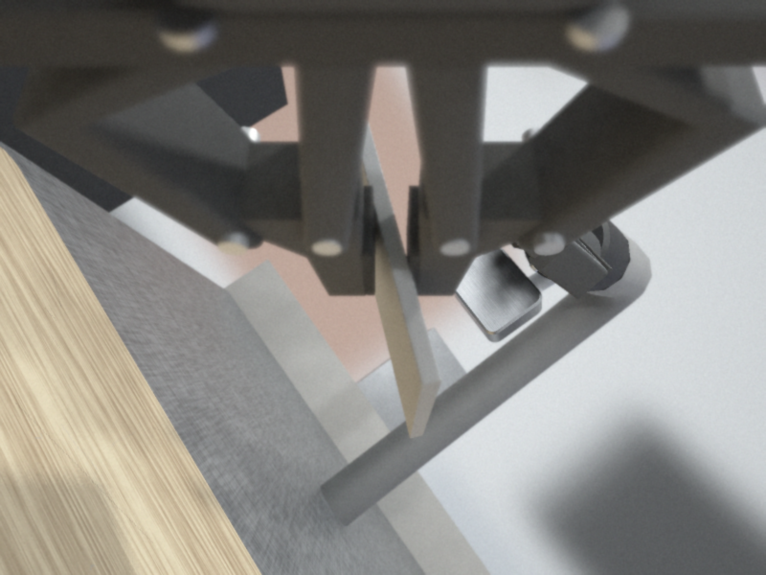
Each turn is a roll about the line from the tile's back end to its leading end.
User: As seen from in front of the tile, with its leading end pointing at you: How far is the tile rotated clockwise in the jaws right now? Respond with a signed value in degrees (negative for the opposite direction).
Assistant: 13

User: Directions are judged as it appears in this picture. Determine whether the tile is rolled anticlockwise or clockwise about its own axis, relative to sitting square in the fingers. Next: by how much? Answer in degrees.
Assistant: Anticlockwise, 13°

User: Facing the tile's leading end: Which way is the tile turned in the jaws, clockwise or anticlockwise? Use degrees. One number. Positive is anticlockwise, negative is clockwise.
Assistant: -13

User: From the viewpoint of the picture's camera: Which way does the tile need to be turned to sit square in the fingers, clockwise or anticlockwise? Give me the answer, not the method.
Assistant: Clockwise
